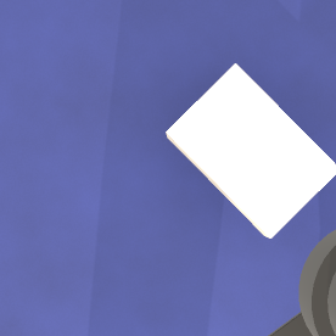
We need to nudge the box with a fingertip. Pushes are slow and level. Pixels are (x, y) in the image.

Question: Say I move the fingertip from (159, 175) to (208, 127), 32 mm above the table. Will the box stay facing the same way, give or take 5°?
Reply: No.
